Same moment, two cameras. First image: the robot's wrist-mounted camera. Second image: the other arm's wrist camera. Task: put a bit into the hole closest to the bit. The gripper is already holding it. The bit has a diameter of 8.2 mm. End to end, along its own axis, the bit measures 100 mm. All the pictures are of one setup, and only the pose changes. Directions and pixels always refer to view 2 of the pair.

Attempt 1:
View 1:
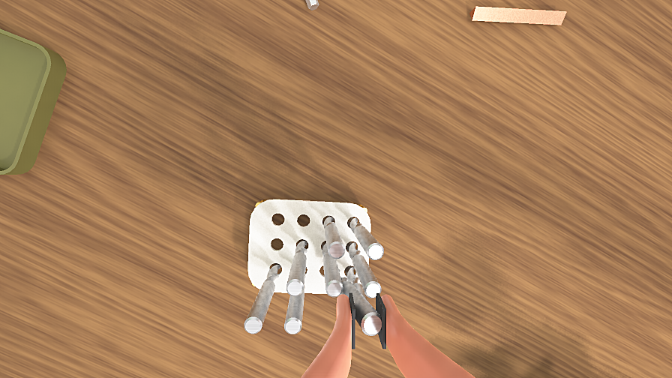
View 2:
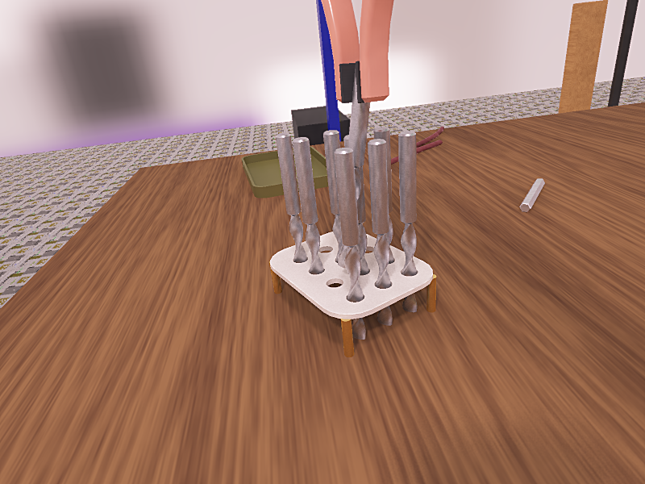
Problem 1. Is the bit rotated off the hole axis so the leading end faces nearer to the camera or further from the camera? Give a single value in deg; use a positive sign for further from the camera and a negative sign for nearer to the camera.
1

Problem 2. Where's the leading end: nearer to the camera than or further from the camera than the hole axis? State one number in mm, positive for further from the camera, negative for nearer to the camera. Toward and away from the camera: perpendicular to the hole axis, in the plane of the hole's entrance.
1.9

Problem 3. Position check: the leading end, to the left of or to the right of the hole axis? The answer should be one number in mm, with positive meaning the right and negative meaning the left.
6.2
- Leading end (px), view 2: (344, 266)
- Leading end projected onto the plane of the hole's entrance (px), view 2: (346, 280)
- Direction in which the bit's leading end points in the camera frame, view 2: [-0.06, 0.90, 0.44]
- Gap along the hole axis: 8.5 mm

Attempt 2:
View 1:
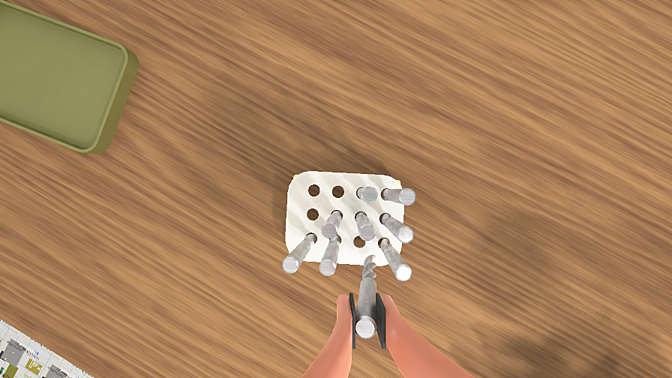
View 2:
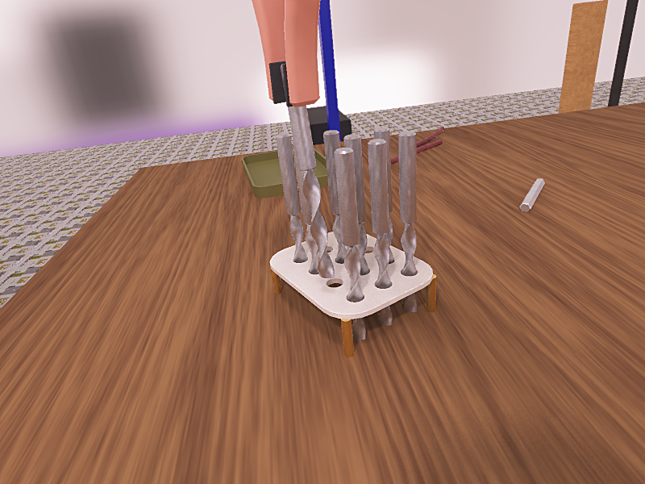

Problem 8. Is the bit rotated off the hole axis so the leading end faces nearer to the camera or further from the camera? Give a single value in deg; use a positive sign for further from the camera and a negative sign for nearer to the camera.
-4

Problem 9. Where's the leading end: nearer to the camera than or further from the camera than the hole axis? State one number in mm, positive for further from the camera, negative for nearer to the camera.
-11.3

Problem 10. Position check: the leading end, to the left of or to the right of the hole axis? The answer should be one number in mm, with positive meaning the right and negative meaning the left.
-3.7
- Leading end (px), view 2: (327, 276)
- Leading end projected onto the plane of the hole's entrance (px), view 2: (329, 295)
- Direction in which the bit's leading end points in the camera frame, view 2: [0.16, 0.92, 0.36]
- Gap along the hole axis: 11.1 mm

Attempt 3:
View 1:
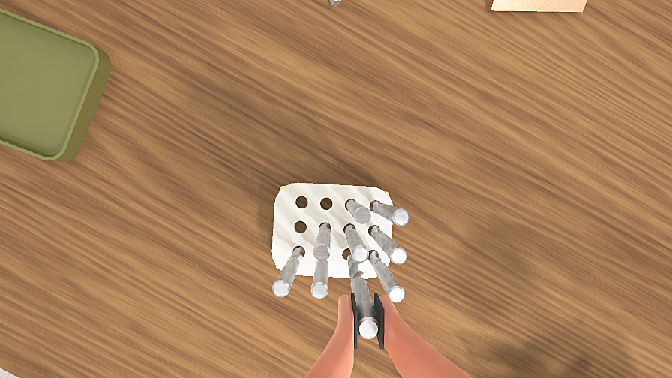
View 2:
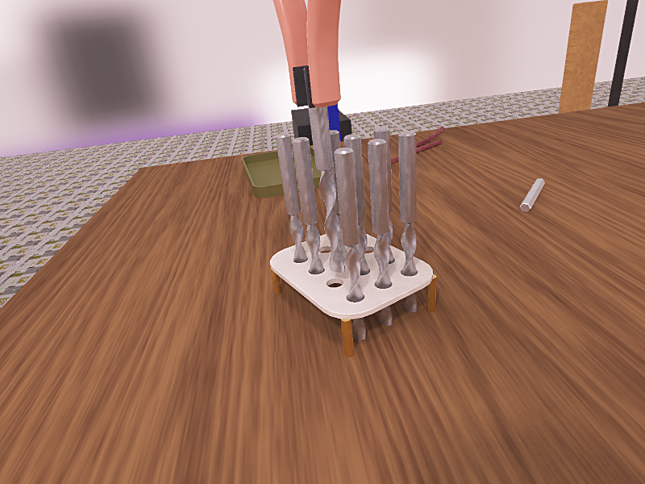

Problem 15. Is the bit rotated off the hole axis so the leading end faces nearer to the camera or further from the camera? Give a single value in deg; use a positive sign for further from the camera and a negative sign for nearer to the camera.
-1

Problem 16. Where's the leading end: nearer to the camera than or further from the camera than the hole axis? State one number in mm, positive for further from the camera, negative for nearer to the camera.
-1.5

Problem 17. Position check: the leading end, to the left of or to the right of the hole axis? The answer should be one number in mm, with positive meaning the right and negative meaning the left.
2.2
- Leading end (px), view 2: (337, 270)
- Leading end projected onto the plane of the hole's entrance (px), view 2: (338, 283)
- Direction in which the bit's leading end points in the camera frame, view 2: [0.12, 0.90, 0.42]
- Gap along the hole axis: 8.3 mm
